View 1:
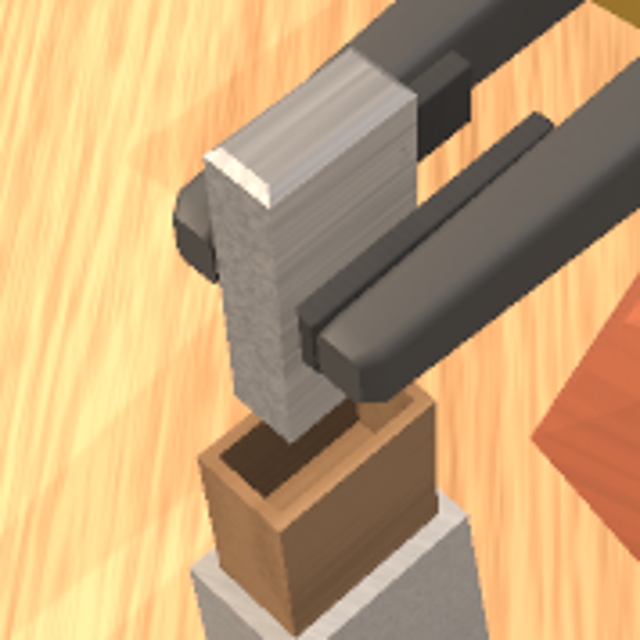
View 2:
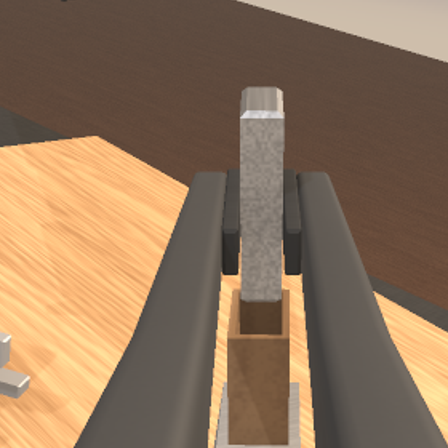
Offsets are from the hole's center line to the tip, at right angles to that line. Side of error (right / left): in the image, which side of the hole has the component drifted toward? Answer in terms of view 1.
Right
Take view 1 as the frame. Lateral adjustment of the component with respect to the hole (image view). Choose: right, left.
Left
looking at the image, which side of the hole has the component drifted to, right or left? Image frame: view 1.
right
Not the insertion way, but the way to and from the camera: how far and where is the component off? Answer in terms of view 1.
1.4 mm too far from the camera
